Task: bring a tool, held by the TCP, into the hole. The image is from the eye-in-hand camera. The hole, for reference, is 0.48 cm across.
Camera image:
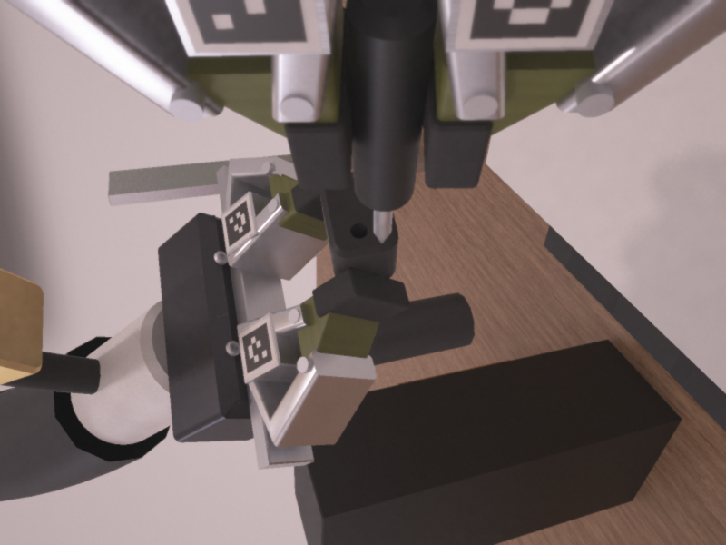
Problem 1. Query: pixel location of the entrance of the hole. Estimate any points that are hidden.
(359,230)

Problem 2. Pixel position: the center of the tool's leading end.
(381,242)

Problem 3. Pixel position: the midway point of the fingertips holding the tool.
(387,129)

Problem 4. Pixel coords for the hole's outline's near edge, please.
(359,238)

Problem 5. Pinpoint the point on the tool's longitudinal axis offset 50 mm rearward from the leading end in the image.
(387,109)

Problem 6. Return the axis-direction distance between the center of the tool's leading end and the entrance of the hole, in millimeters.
10.7 mm

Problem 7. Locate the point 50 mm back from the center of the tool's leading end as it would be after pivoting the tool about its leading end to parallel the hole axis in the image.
(386,109)

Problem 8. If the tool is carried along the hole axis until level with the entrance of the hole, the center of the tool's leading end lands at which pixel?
(381,260)

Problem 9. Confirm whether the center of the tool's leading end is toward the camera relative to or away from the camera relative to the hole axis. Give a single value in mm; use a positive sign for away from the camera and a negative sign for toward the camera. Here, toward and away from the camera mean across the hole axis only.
-8.9
